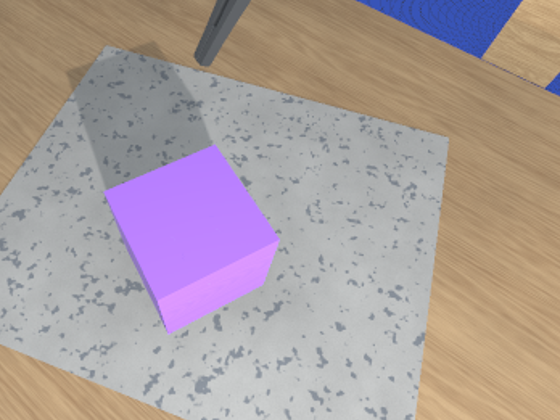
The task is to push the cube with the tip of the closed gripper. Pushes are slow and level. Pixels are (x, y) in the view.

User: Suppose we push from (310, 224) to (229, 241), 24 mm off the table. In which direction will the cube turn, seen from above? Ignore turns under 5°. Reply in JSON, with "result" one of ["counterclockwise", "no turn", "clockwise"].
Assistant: {"result": "no turn"}
